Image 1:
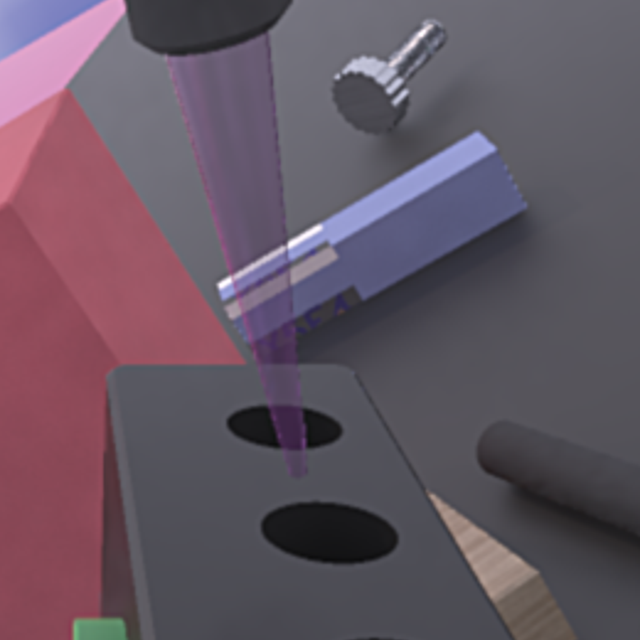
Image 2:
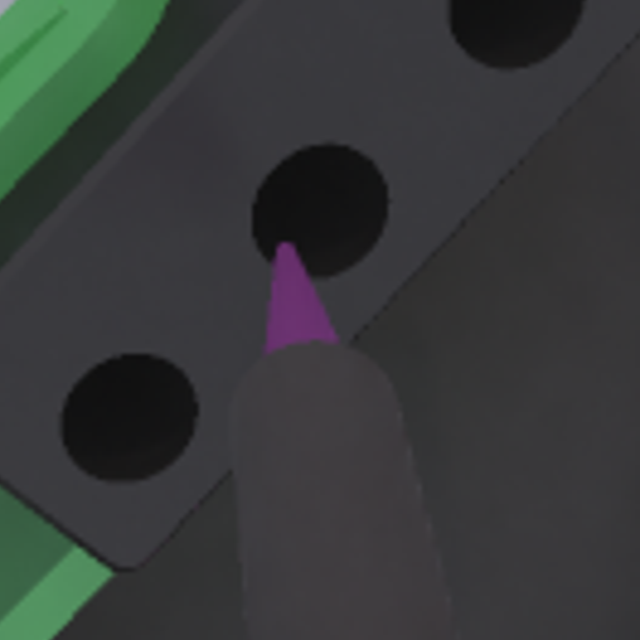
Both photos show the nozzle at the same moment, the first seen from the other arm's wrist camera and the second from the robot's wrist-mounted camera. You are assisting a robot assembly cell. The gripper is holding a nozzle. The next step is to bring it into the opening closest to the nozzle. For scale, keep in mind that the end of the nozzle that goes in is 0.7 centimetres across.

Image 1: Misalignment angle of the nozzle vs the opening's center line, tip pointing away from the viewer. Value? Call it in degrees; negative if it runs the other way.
11
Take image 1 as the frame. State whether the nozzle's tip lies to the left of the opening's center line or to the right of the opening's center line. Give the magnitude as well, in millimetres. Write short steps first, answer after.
Tip at (298, 473), opening at (329, 531)
Gap along the axis ≈ 7.2 mm
Pushed straight in, it lands at (291, 553)
Its miss has a component of 35.4 px to the left
Scale that way ≈ 12.43 px/mm
Offset = 35.4 / 12.43 = 2.8 mm
=> left, 2.8 mm
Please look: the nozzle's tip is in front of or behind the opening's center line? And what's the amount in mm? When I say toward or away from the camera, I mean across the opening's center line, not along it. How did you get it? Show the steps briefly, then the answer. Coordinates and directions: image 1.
Image 1: tip at (298, 473), opening at (329, 531)
Image 2: tip at (285, 251), opening at (320, 212)
Let g be the gap along the axis, d the offset away from image 1's camera, and s the offset to the right in image 1
s ≈ -2.8 mm
In image 1 it looks 4.3 mm out along the axis: 0.89 g + 0.45 d + 0.01 s = 4.3
In image 2 it looks 4.0 mm across the axis (down is positive): -0.99 d + 0.17 s = 4.0
Solving: g = 7.1 mm, d = -4.5 mm
=> in front, 4.5 mm
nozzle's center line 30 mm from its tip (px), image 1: (230, 114)
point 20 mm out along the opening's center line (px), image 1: (352, 302)
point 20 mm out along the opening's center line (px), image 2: (415, 306)
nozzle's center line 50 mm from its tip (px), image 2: (328, 498)
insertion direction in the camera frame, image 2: [-0.18, -0.34, 0.92]
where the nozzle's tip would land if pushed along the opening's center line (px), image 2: (255, 219)
